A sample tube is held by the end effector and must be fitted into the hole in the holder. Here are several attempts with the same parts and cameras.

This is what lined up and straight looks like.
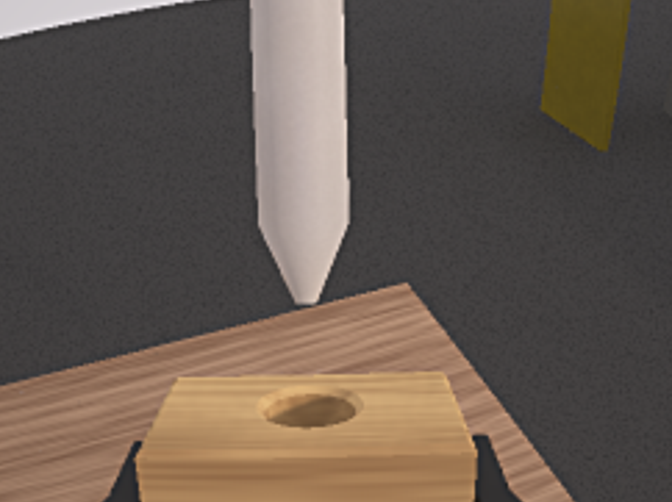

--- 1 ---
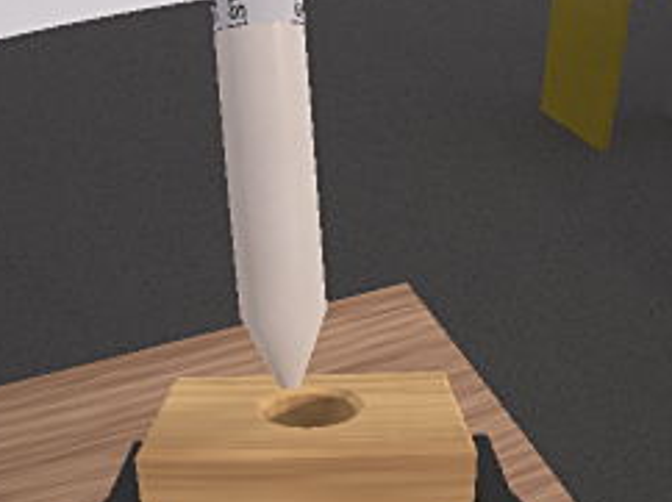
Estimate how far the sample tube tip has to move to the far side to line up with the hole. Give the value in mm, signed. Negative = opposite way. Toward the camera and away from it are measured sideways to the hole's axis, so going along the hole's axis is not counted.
-1.6
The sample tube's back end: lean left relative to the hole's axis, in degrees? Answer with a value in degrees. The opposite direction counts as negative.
3
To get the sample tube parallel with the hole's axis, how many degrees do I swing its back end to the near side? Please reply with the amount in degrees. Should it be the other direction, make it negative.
2
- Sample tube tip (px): [290, 385]
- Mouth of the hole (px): [309, 405]
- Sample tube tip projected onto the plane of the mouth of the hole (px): [290, 401]
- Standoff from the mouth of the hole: 2.6 mm

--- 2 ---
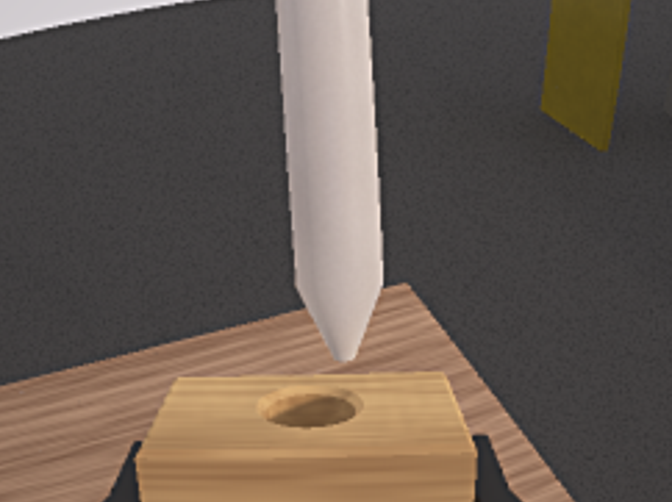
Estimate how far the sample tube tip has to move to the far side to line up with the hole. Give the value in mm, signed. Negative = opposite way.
-1.3
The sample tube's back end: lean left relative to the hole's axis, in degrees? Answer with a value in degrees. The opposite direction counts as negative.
2
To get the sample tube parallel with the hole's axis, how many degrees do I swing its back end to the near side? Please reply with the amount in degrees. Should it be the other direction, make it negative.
1
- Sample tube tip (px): [344, 357]
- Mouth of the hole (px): [309, 405]
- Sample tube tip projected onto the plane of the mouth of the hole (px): [345, 400]
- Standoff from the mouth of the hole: 6.8 mm

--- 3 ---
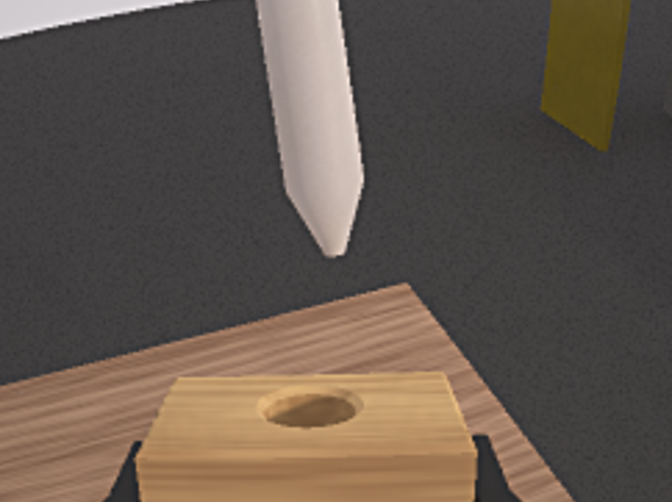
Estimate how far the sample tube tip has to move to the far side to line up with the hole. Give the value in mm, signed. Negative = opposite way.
-15.6
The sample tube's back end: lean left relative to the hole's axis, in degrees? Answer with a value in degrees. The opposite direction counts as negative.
7
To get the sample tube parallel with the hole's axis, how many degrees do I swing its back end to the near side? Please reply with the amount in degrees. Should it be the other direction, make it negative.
-1
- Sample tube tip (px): [335, 253]
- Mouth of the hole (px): [309, 405]
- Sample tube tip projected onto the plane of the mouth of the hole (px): [337, 367]
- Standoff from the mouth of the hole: 19.3 mm

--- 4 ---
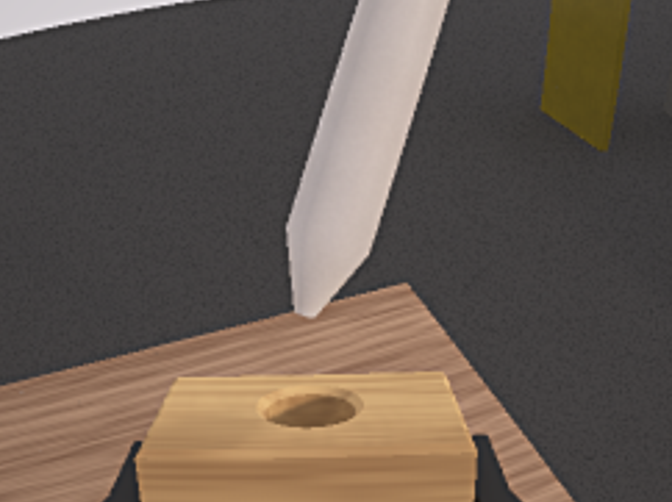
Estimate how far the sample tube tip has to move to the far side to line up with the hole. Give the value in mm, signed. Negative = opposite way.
-1.8
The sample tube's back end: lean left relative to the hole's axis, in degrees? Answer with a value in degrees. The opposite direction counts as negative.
-19
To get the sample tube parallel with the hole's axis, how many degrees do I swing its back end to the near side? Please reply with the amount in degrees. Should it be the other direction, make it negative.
7
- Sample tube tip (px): [304, 314]
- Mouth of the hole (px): [309, 405]
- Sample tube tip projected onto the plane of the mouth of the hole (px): [307, 400]
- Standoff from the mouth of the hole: 13.5 mm

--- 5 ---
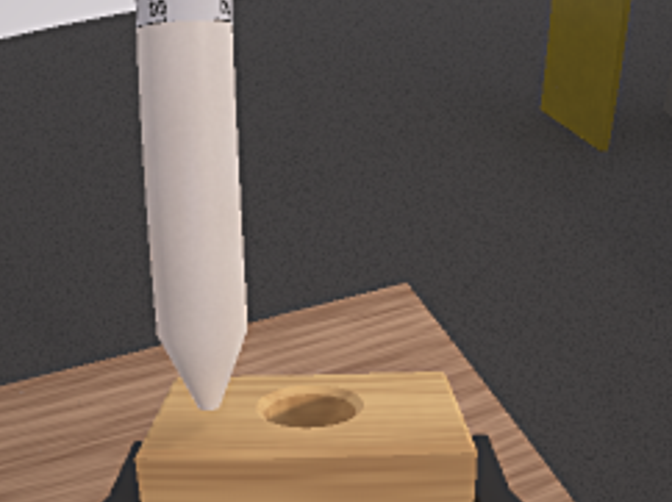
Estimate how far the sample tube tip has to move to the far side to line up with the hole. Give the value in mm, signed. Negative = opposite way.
4.5
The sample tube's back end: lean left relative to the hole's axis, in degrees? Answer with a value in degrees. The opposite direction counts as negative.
0
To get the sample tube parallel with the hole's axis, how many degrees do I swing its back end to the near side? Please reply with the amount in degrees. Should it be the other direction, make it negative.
2
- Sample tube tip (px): [209, 406]
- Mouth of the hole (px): [309, 405]
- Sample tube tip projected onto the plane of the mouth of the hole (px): [210, 423]
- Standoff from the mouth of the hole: 2.7 mm

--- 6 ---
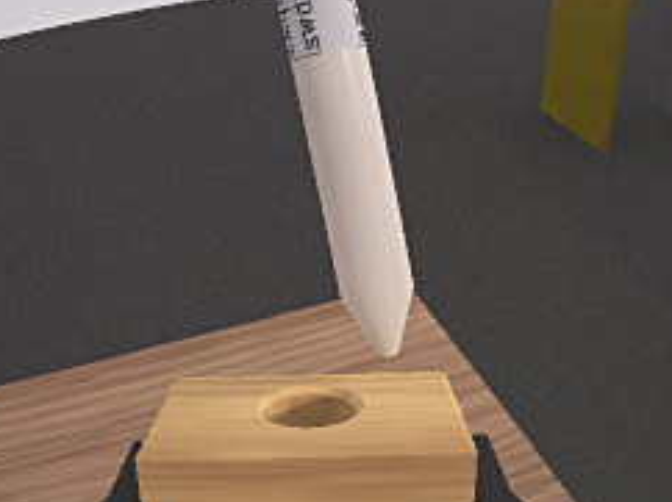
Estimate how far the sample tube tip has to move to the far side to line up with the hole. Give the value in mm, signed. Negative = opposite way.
-20.7
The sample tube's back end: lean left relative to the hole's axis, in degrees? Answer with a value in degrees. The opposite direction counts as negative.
10
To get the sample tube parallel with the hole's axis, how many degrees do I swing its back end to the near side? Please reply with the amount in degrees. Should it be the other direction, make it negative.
2
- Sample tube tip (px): [389, 354]
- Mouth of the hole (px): [309, 405]
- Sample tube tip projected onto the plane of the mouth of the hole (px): [389, 356]
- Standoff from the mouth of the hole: 0.4 mm

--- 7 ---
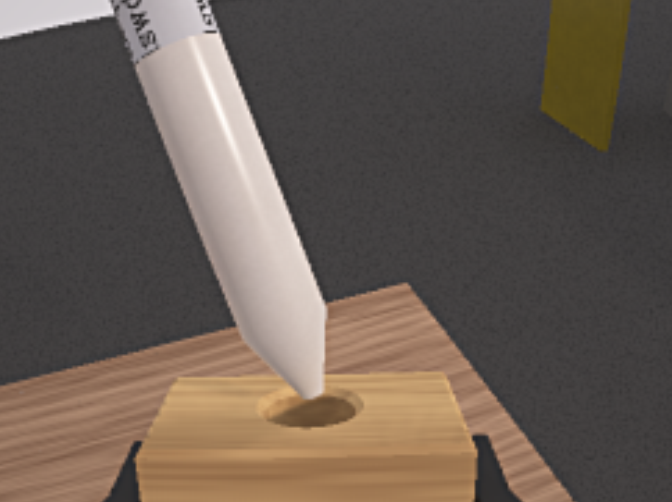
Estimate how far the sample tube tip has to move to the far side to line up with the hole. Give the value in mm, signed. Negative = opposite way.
3.2
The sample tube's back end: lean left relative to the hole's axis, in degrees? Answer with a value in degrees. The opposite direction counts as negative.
19
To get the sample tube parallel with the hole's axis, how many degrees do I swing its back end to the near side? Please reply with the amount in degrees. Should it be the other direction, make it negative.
5
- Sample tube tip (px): [313, 394]
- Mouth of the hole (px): [309, 405]
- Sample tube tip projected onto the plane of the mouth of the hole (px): [313, 413]
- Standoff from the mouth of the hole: 3.0 mm
